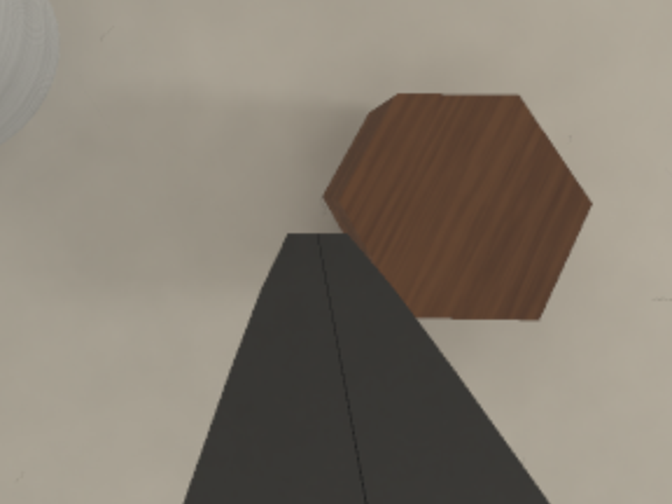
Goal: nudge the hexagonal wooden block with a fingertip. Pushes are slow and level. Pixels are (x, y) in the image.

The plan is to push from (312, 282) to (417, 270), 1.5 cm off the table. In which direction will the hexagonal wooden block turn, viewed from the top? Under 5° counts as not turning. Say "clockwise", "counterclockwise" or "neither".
counterclockwise
